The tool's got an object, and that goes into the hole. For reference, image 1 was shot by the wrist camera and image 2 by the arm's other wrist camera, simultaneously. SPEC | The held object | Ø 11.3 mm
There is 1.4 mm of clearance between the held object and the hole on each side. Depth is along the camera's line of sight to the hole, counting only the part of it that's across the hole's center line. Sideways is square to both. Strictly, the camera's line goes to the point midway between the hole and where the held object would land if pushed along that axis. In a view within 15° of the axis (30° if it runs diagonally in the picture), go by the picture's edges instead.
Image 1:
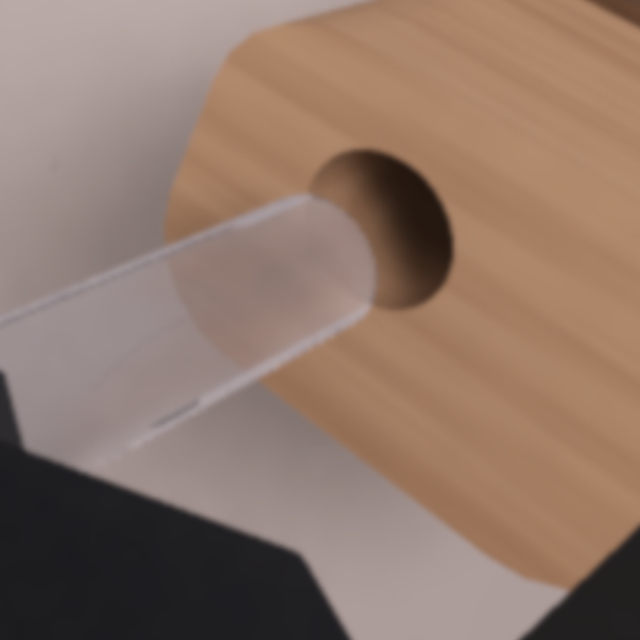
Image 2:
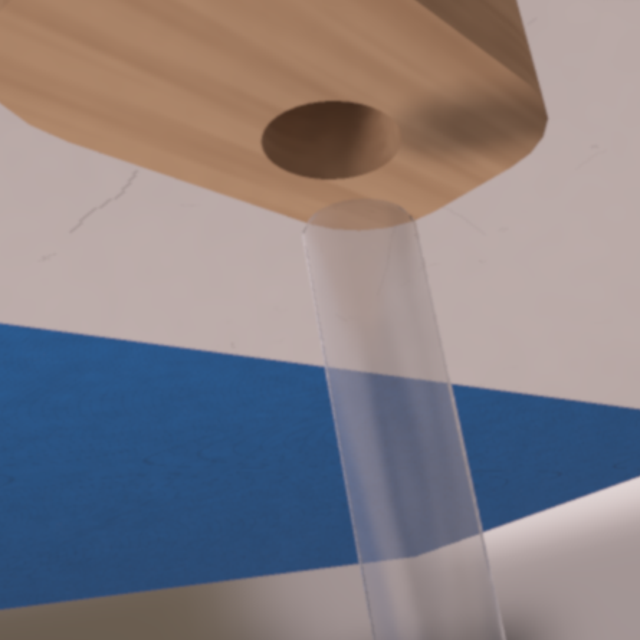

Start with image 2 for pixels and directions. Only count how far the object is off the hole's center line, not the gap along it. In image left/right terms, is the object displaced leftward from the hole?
No
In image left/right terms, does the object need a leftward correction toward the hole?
Yes
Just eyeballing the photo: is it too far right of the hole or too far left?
It's too far right.
